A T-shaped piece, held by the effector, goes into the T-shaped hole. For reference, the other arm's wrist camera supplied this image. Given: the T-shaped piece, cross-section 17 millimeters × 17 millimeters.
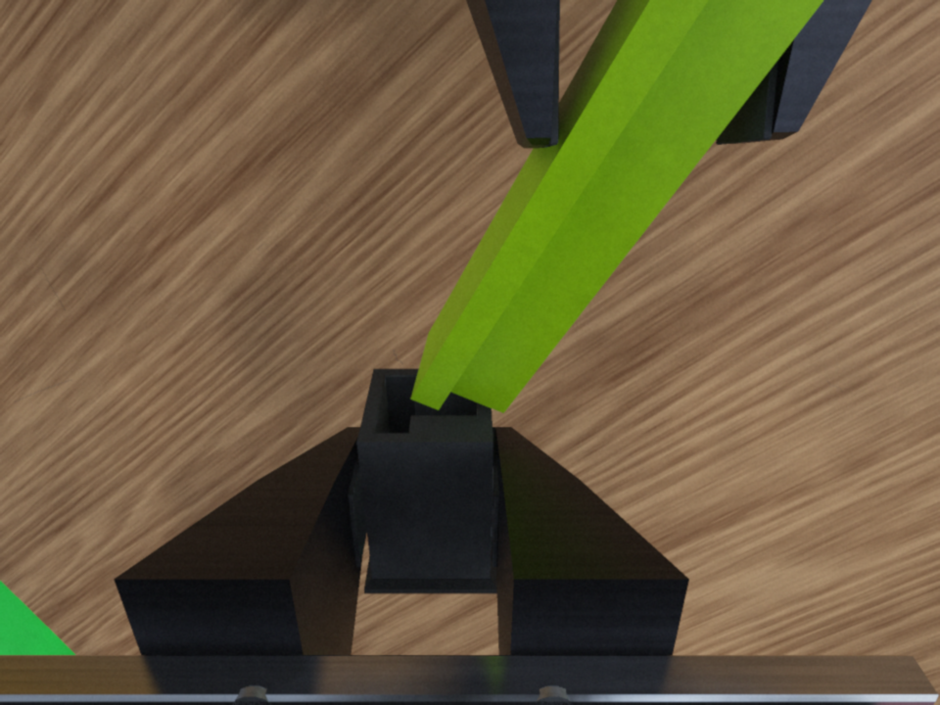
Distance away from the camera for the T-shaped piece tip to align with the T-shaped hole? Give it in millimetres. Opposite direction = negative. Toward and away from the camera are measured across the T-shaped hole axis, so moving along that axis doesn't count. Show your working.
Tip at (461, 385), T-shaped hole at (428, 402)
Gap along the axis ≈ 3.9 mm
Pushed straight in, it lands at (461, 402)
Its miss has a component of 1.4 px closer to the camera
Scale that way ≈ 3.17 px/mm
Offset = 1.4 / 3.17 = 0.4 mm
Answer: 0.4
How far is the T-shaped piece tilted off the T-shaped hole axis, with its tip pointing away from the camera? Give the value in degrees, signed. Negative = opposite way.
16
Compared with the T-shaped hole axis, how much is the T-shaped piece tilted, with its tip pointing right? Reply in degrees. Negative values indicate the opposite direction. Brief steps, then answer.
Tip at (461, 385)
50 mm back along its center line: (614, 157)
If it were straight, that would be at (459, 92)
The difference has a component of 145.0 px right
At about 7.29 px/mm, that's 145.0 / 7.29 = 19.9 mm
Its tail end leans asin(19.9 / 50) = 23° that way, so its tip points left
Answer: -23
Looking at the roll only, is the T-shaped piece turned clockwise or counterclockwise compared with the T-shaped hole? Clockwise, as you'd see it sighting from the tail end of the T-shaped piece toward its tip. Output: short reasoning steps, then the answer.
Across its tip, its midline runs from (422, 368) to (499, 400)
Matched to the T-shaped hole, that would run from (422, 371) to (499, 397)
So it's rolled about 5° clockwise
Answer: clockwise
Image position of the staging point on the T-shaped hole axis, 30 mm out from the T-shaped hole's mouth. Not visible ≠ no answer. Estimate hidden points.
(422, 249)
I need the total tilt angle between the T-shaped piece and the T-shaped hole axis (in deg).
28 degrees
